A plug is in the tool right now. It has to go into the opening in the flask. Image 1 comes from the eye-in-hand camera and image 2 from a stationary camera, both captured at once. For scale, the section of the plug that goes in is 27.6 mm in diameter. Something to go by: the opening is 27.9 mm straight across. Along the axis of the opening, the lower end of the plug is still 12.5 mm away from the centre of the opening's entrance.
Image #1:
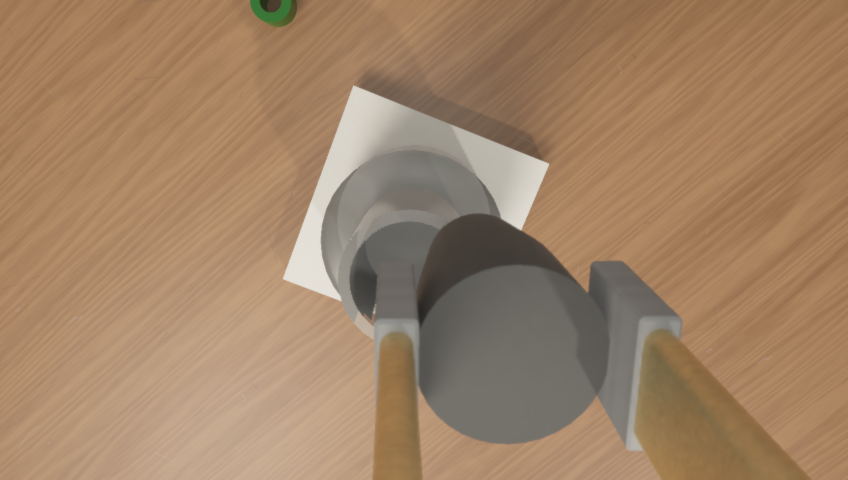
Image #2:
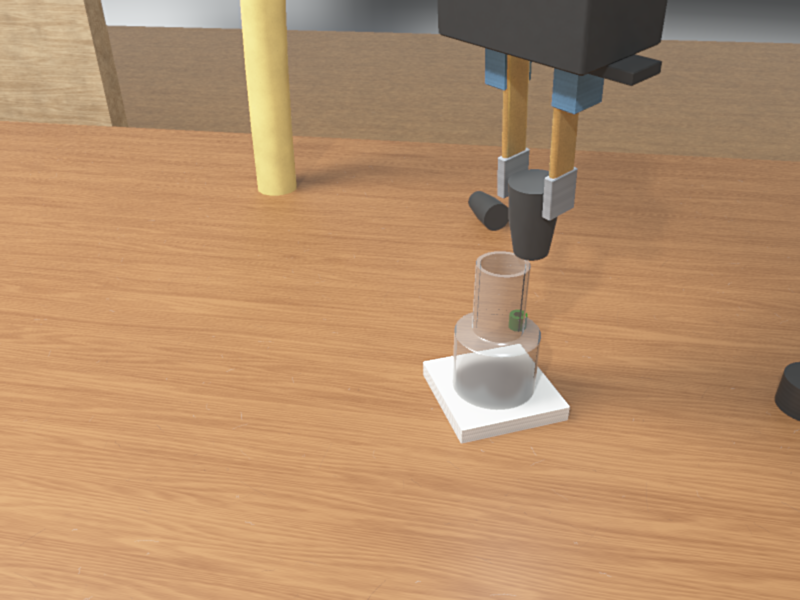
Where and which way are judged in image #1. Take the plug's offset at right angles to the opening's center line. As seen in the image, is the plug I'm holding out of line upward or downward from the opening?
upward
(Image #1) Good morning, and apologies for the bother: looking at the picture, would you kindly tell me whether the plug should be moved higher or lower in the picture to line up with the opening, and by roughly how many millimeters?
Lower, by 7.2 mm
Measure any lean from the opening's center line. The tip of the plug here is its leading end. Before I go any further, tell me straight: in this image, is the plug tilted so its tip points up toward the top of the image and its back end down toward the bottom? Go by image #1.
Yes
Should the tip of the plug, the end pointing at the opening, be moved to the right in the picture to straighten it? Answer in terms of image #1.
Yes
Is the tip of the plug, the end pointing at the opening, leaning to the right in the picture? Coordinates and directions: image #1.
No
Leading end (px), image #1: (476, 261)
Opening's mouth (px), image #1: (409, 280)
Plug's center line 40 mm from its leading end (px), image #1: (506, 341)
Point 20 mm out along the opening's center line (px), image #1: (407, 303)
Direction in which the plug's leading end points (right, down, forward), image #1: [-0.04, -0.29, 0.96]
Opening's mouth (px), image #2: (503, 263)
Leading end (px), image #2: (531, 250)
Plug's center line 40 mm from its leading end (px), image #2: (534, 190)
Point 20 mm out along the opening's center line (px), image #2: (505, 234)
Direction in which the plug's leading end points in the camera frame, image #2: [0.07, 0.79, 0.61]
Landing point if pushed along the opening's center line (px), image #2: (529, 269)
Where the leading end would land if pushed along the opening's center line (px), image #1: (472, 250)
